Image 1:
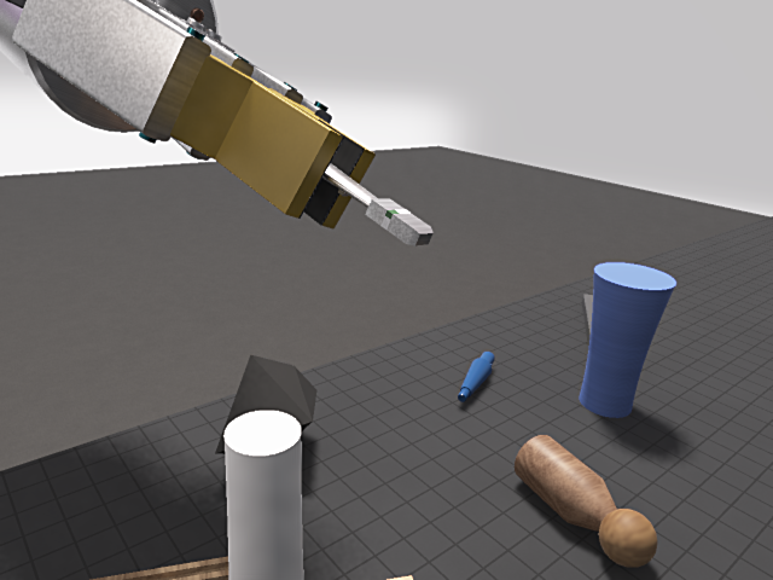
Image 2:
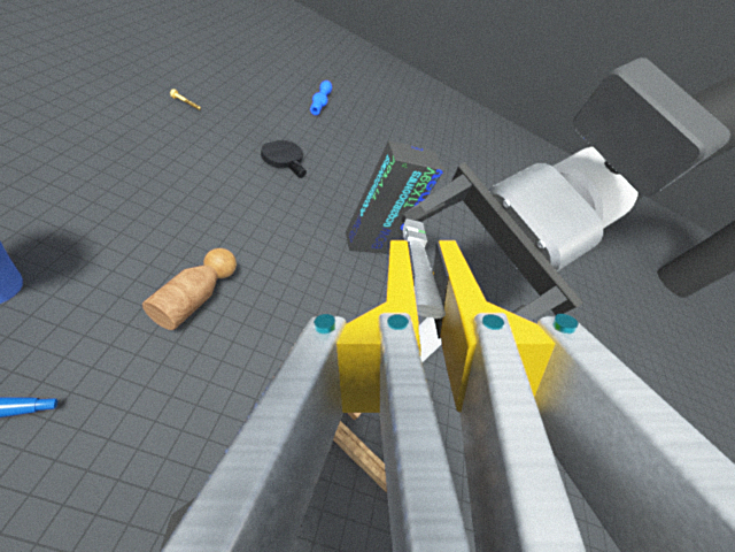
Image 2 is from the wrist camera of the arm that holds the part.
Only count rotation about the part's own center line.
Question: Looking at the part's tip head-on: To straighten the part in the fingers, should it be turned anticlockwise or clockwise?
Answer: Clockwise
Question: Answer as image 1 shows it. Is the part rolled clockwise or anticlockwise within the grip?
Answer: Anticlockwise
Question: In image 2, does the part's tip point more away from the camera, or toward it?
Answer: Away
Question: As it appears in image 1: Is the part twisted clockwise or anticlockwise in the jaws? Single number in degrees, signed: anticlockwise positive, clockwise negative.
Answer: +15
